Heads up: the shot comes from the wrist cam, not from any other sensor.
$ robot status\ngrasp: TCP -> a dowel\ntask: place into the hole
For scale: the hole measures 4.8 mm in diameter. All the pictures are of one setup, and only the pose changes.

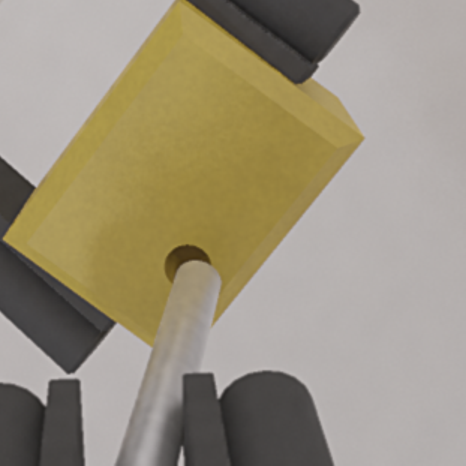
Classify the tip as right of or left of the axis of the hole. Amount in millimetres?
1 mm right
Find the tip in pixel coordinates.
(198, 280)
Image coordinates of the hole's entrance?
(188, 267)
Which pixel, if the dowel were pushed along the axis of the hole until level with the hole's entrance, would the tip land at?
(198, 267)

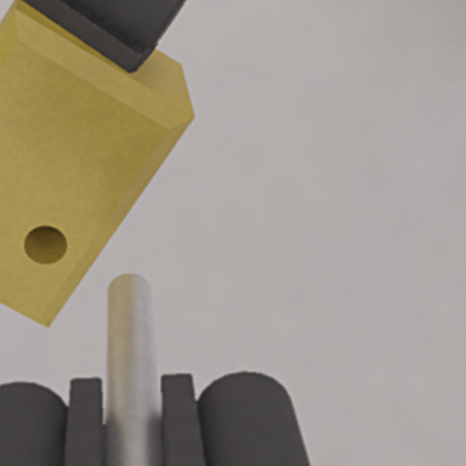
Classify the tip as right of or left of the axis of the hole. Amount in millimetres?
9 mm right
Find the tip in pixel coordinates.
(129, 293)
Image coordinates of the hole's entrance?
(45, 245)
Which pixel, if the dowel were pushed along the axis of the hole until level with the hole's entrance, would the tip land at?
(127, 236)

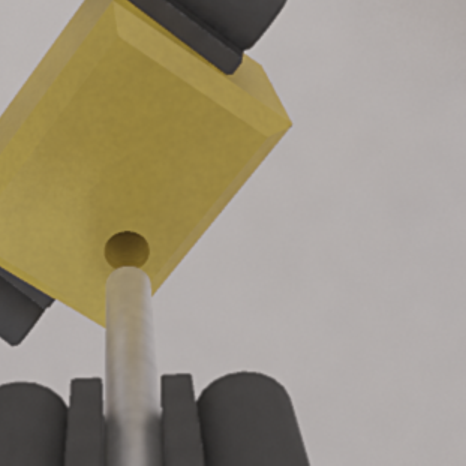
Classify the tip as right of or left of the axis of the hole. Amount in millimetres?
0 mm
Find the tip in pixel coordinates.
(128, 286)
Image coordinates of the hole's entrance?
(126, 251)
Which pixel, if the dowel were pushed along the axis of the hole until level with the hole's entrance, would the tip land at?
(126, 251)

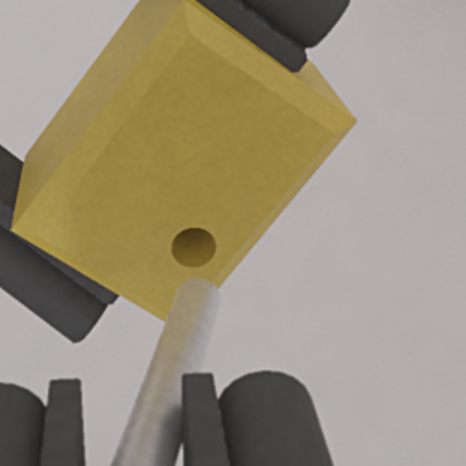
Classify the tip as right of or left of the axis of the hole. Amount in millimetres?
1 mm left
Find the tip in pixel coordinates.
(198, 298)
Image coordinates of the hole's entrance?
(193, 247)
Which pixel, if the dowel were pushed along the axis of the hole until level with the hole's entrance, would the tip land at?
(190, 256)

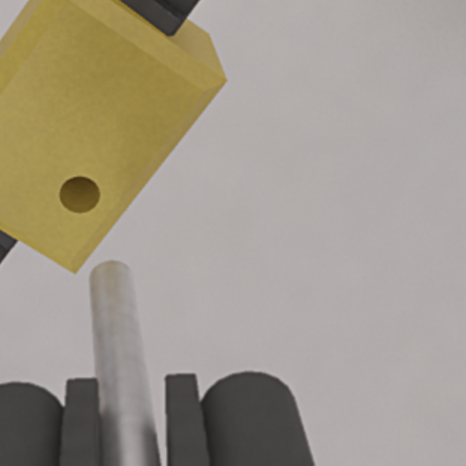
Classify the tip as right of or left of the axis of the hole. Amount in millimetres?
4 mm right
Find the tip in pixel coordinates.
(111, 279)
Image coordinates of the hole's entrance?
(79, 194)
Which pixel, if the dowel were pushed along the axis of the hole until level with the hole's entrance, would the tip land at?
(110, 193)

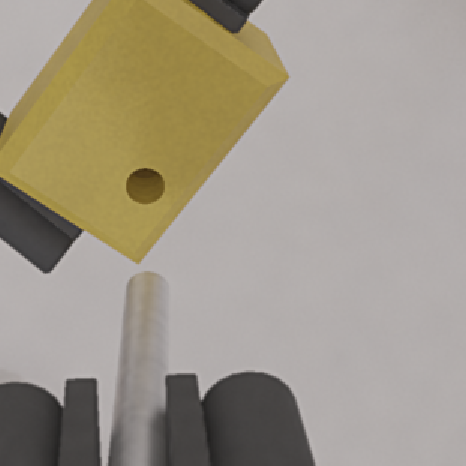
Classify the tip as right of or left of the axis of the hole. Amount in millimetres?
0 mm
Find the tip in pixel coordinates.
(147, 291)
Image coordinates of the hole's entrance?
(145, 186)
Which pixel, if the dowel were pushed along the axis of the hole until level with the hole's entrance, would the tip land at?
(146, 194)

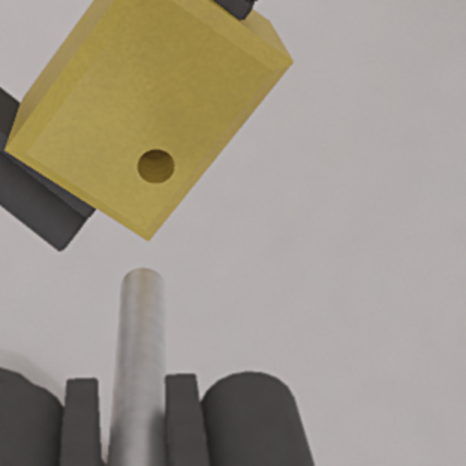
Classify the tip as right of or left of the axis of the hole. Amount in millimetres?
2 mm left
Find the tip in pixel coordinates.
(143, 287)
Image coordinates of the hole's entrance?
(156, 166)
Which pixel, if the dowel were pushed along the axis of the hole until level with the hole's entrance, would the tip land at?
(139, 170)

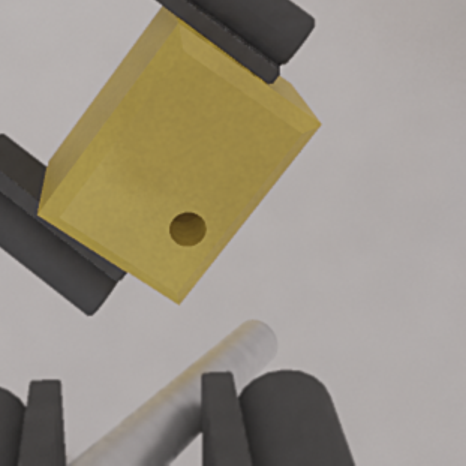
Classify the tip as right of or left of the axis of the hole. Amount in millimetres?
4 mm right
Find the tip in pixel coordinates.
(255, 342)
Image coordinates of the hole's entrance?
(187, 229)
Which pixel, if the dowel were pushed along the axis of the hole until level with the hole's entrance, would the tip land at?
(221, 221)
